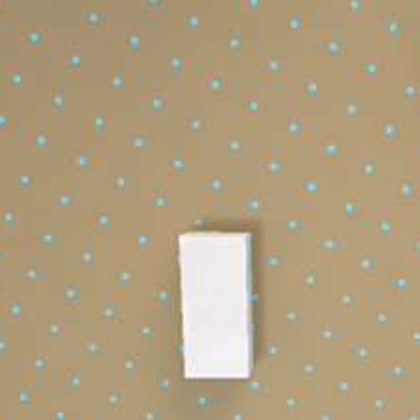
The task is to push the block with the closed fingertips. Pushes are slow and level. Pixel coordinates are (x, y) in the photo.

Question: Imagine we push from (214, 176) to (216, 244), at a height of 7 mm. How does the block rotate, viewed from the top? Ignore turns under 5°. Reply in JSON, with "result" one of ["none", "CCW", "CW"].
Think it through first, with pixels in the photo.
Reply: In the photo, it goes mostly down.
The center of mass is at (218, 304).
The push's line passes through the center of mass.
Pushing down, through the center of mass, slides it with almost no turn.
Answer: {"result": "none"}
